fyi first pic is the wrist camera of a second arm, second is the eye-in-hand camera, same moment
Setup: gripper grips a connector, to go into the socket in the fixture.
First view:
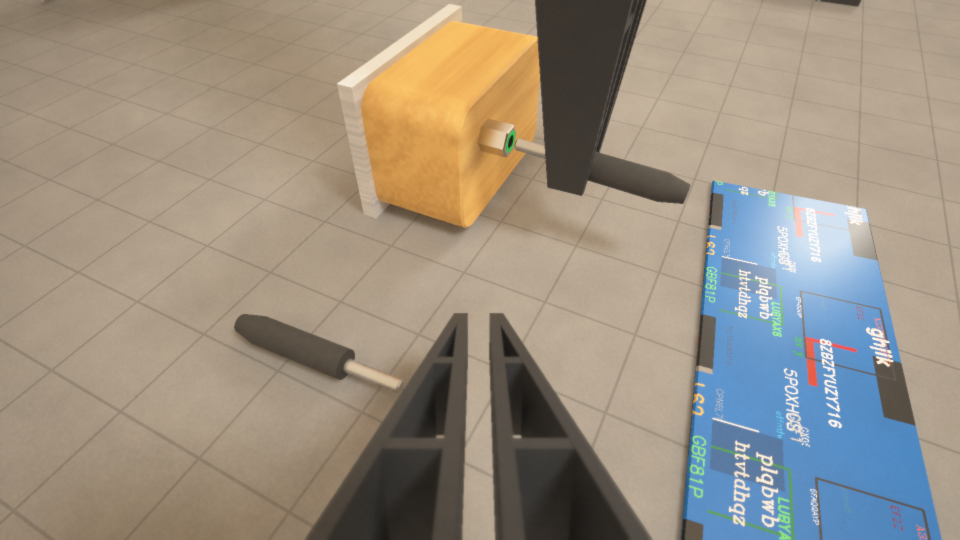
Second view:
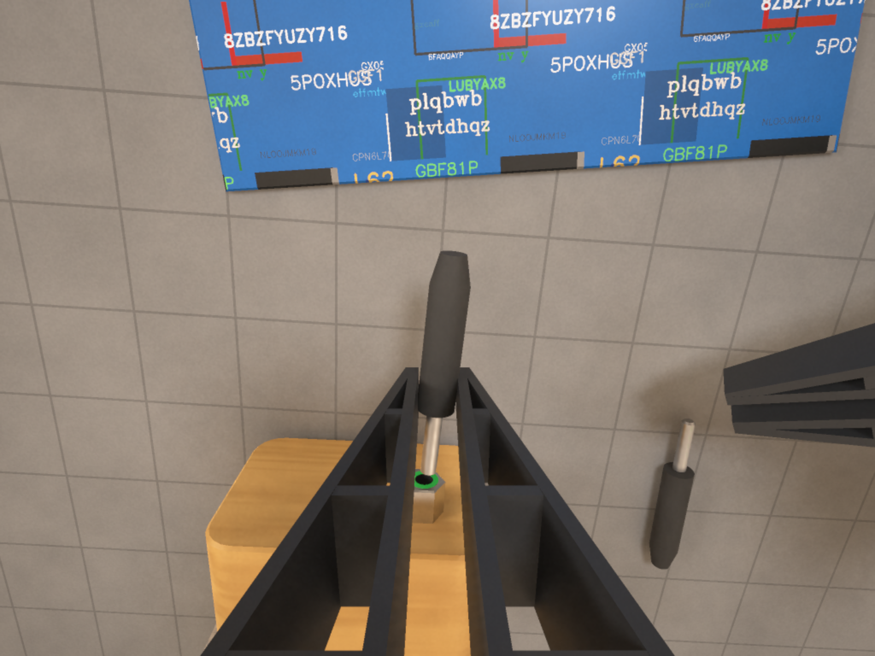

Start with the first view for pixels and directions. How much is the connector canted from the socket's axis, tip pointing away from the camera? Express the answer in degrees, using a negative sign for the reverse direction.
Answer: 2
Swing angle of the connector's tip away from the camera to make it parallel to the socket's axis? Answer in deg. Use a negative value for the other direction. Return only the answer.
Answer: -2
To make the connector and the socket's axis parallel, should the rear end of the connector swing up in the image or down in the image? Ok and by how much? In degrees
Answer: Up, 2°
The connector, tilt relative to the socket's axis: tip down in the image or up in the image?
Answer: Up
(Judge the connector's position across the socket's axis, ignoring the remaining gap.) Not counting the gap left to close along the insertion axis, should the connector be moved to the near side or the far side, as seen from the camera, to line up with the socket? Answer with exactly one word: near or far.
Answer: far
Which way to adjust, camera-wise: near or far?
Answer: Far.
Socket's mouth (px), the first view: [510, 141]
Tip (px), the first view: [516, 143]
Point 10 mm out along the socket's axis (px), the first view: [538, 148]
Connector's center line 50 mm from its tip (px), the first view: [668, 188]
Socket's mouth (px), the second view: [424, 479]
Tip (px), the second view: [428, 472]
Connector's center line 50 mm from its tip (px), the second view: [450, 277]
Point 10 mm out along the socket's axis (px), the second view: [425, 445]
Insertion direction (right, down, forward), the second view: [-0.05, 0.94, 0.33]
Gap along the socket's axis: 2.4 mm
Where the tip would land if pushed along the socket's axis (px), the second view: [427, 480]
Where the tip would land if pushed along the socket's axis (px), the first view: [509, 142]
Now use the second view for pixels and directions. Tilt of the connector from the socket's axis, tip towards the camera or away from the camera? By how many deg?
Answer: 0°
